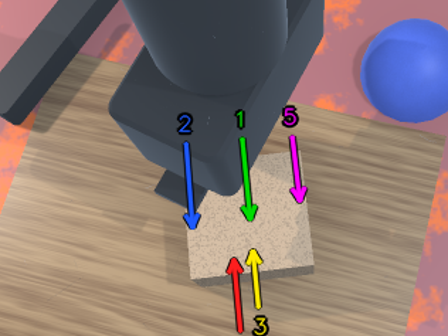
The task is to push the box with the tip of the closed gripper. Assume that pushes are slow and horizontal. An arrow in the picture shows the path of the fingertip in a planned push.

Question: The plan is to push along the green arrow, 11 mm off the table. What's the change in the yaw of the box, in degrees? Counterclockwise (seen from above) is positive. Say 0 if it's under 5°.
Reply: 0
